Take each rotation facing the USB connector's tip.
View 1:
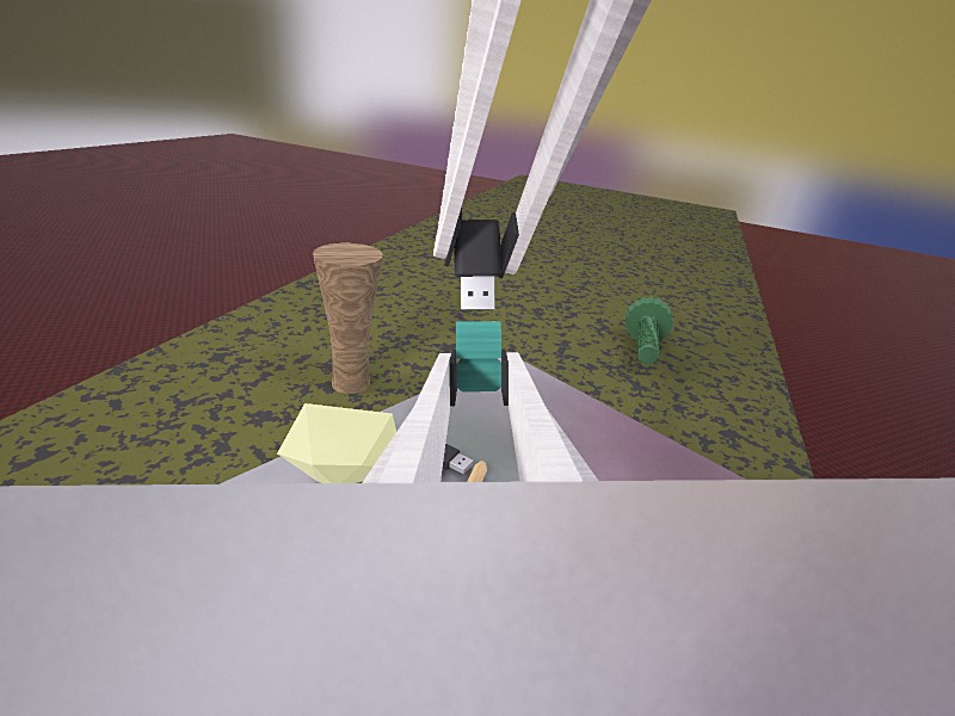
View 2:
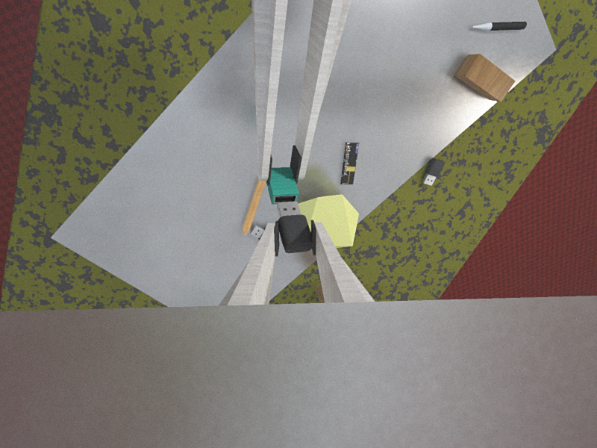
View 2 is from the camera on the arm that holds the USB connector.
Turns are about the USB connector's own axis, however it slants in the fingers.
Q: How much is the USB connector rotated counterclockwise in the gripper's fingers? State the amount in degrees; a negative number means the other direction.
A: 11.2
